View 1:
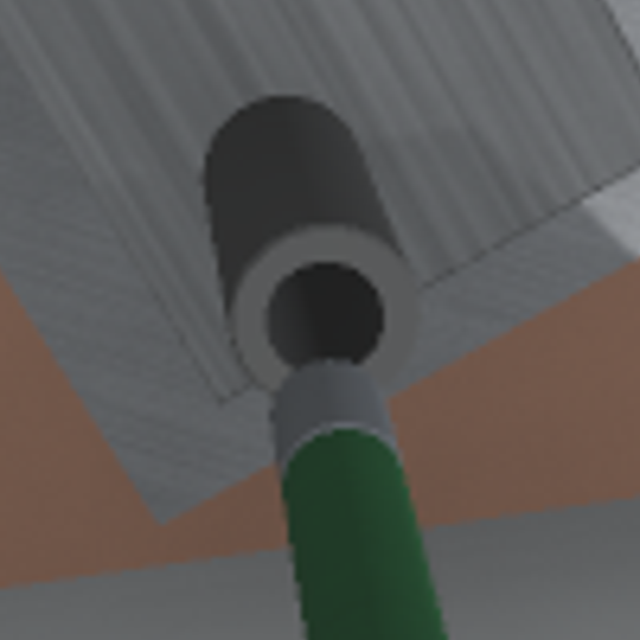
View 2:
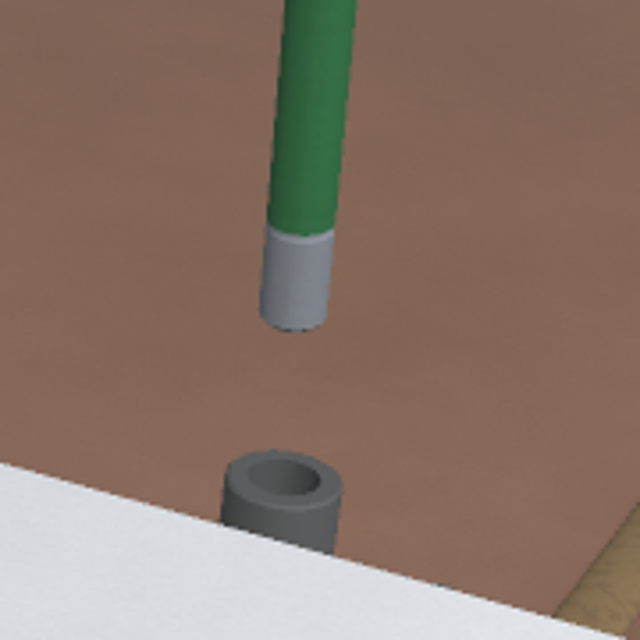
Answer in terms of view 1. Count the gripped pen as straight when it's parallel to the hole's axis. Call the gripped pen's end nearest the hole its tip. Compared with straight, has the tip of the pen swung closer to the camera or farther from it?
closer
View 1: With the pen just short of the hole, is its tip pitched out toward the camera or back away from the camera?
Out toward the camera
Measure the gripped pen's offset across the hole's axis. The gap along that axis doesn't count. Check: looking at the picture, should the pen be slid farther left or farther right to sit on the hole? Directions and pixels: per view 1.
Farther right
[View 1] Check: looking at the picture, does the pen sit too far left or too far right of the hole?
Too far left
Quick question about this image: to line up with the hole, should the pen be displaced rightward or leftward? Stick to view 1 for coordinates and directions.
It should be displaced rightward.
